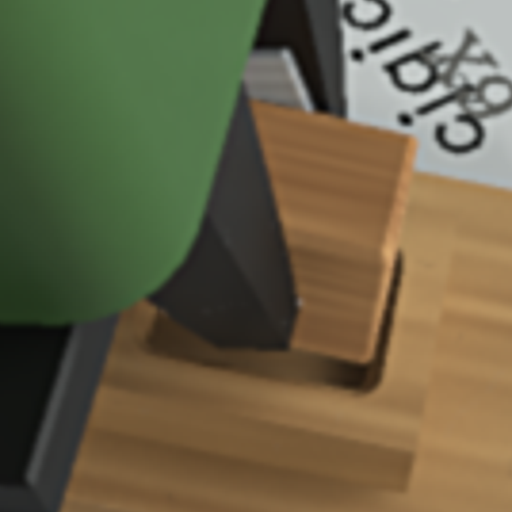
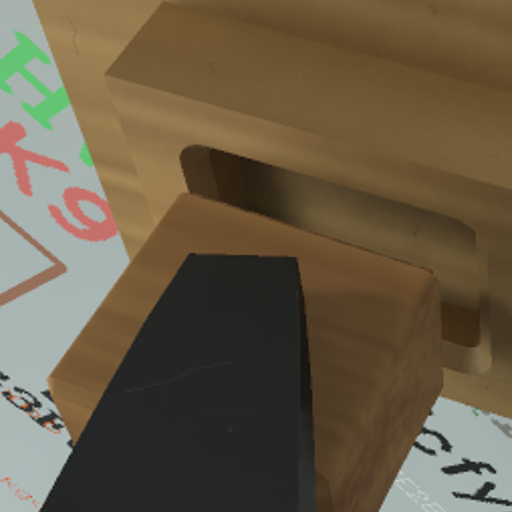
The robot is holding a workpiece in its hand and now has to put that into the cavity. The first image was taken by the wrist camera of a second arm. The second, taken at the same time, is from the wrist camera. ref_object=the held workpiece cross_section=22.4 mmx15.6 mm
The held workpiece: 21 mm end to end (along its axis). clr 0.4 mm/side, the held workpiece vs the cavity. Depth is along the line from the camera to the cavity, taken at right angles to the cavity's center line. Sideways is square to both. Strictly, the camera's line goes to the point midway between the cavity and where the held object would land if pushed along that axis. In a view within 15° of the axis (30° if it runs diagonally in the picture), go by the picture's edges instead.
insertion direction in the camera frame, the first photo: [-0.04, 0.60, 0.80]
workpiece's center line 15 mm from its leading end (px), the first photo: (289, 202)
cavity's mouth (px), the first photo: (269, 295)
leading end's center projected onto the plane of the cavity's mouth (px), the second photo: (332, 267)
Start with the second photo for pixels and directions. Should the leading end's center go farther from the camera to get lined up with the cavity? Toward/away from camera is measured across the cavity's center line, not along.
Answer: no
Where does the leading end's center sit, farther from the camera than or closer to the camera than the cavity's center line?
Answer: farther
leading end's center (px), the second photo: (320, 287)
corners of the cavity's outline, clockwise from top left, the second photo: (194, 156), (466, 236), (474, 365), (233, 290)
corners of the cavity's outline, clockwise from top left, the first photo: (177, 209), (390, 252), (364, 385), (144, 339)
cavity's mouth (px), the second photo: (340, 265)
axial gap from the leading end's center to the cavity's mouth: 2.3 mm
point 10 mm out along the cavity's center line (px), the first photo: (275, 244)
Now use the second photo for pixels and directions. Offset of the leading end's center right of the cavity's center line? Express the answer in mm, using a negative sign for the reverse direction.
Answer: -0.5
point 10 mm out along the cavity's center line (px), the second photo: (285, 356)
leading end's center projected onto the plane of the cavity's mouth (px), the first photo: (277, 292)
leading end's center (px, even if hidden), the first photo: (279, 281)
